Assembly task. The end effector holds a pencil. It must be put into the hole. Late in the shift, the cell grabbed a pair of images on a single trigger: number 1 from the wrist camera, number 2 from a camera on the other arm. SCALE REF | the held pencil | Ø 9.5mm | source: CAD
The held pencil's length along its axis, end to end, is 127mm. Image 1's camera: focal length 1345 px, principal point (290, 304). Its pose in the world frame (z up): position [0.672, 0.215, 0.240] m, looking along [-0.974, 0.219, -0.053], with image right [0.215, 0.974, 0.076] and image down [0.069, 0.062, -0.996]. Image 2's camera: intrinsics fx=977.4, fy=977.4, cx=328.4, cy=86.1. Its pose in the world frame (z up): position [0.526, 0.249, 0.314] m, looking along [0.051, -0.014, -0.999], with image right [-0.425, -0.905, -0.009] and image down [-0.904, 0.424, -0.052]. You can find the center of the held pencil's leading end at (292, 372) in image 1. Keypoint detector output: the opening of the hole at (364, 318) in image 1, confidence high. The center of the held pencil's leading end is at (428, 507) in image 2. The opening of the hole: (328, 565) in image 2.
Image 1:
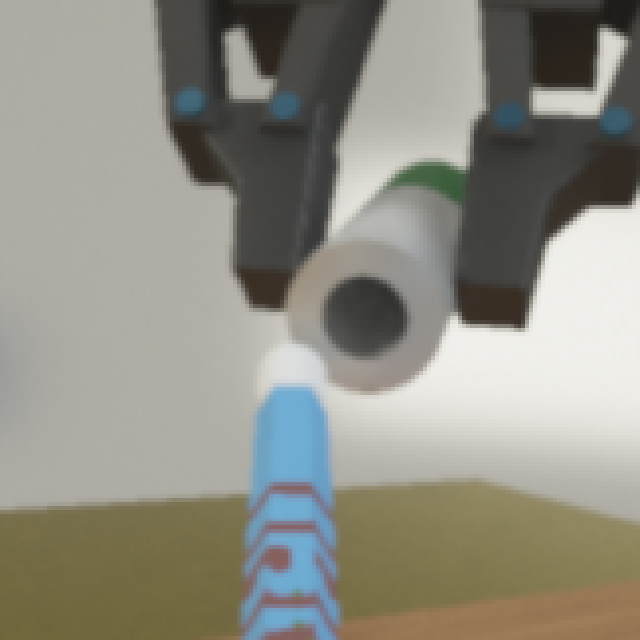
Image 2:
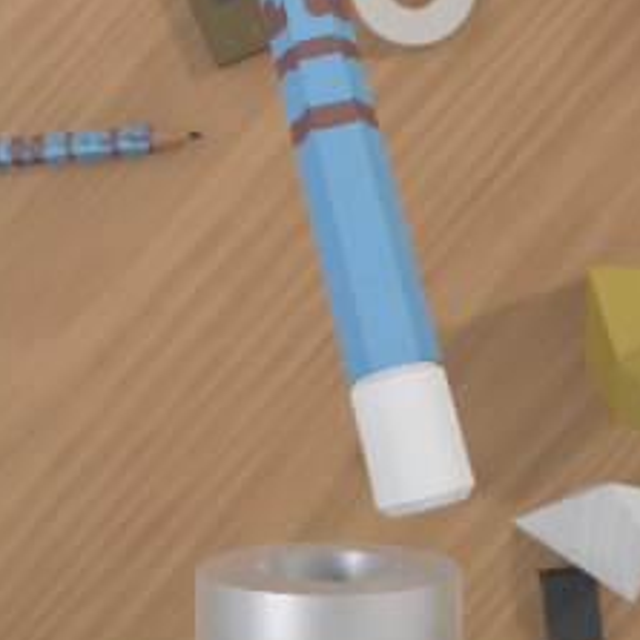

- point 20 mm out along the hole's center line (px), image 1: (336, 359)
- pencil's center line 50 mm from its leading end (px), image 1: (290, 577)
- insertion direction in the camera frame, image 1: [0.23, -0.25, 0.94]
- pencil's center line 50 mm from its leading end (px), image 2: (312, 37)
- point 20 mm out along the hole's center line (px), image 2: (328, 323)
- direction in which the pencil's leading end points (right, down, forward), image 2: [0.22, 0.90, -0.38]
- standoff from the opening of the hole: 3 mm
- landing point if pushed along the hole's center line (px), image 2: (429, 548)
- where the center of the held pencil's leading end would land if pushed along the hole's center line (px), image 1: (297, 365)
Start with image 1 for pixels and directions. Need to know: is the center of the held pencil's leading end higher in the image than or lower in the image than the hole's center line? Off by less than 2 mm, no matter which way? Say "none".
lower
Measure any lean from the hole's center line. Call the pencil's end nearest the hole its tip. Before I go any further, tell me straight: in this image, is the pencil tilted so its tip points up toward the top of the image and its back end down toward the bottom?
Yes
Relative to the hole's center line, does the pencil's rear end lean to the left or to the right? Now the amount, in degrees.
right, 13 degrees
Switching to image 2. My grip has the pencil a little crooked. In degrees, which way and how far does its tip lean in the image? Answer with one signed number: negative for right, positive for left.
-13°
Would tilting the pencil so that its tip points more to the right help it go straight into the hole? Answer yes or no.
no
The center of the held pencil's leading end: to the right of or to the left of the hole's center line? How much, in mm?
right, 9 mm
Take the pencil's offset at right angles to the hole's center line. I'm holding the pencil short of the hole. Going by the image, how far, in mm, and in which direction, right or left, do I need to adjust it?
9 mm, left
